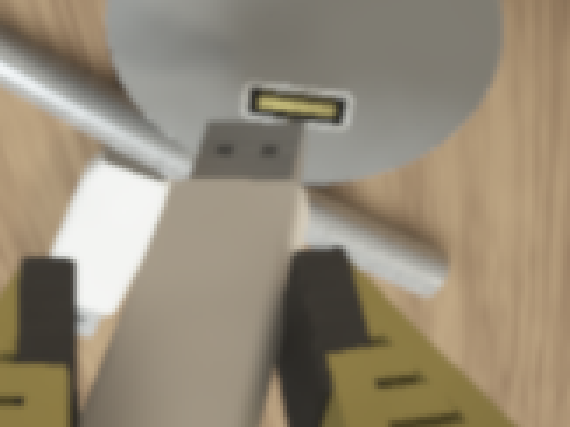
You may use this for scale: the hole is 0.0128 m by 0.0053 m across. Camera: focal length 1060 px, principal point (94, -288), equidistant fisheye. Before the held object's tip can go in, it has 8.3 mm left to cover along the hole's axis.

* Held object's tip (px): (258, 133)
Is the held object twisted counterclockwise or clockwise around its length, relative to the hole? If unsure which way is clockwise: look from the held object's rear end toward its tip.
Counterclockwise
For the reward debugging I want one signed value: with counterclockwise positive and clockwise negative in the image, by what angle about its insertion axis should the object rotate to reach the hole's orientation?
-13°
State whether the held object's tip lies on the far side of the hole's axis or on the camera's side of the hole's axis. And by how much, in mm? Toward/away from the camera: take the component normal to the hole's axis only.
2 mm to the camera's side
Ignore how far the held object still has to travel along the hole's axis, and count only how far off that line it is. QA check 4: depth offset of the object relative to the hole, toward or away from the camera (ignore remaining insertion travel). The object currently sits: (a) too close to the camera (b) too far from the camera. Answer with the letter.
a
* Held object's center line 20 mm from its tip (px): (224, 250)
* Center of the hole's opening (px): (297, 105)
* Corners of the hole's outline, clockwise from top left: (249, 84), (349, 96), (343, 126), (245, 114)
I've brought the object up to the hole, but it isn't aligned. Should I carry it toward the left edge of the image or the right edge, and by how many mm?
The right edge, 4 mm
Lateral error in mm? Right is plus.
-4 mm
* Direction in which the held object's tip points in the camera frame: [0.30, -0.31, 0.90]
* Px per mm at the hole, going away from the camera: 5.7
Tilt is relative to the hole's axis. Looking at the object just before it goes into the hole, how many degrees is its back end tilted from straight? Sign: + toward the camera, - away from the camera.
+3°
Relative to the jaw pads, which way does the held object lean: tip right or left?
Right
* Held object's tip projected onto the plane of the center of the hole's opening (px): (265, 89)
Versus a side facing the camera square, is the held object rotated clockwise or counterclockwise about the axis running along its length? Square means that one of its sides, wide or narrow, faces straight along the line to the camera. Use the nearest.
Counterclockwise
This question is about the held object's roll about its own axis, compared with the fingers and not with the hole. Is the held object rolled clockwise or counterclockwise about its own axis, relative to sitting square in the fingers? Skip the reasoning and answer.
Counterclockwise
